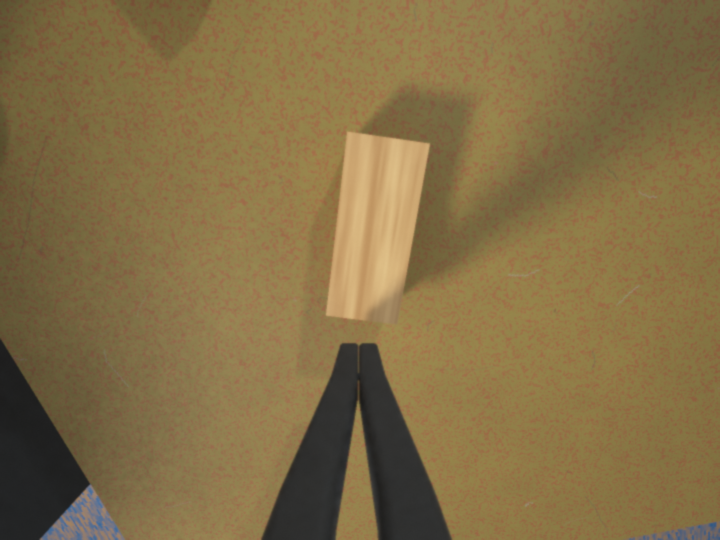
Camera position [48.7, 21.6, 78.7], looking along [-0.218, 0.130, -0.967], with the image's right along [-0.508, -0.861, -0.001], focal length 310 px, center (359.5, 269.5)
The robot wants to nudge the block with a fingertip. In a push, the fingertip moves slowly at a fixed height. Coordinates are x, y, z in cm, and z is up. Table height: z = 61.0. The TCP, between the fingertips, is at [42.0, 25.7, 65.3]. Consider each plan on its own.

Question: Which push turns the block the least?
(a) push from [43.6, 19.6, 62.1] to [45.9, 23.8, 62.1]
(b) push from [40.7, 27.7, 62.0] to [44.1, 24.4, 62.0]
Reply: (b)

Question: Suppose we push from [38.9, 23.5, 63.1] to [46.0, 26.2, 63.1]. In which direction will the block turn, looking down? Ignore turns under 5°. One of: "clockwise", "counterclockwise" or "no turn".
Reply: clockwise

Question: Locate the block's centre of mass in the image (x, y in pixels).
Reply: [373, 231]

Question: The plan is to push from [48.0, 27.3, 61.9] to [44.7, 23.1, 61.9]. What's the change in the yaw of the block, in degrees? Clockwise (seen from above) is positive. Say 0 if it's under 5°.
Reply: -36

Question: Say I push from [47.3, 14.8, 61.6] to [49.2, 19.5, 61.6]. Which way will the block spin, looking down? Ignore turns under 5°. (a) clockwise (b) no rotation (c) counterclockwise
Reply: c

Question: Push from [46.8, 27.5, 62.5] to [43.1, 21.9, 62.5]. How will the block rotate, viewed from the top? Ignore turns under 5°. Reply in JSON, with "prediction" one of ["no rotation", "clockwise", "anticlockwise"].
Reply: {"prediction": "anticlockwise"}

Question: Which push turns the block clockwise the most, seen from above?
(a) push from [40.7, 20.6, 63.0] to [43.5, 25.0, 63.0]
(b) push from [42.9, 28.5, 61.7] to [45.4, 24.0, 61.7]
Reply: (a)

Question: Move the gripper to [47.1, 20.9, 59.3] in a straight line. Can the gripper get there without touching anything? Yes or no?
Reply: No
